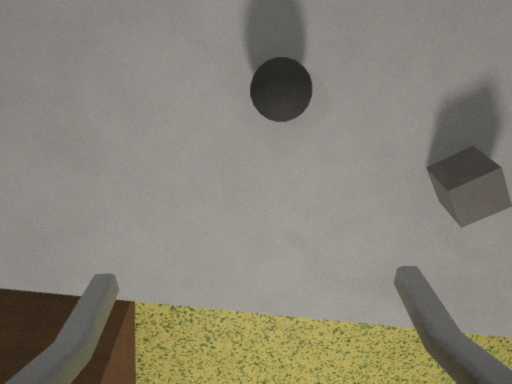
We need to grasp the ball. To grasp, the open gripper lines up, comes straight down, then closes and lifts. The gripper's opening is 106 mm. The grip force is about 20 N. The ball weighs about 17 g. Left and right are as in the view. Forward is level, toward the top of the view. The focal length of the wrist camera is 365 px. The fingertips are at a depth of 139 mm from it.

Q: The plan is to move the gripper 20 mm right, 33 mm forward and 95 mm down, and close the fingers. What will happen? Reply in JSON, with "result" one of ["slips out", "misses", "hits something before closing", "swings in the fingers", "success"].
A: {"result": "misses"}
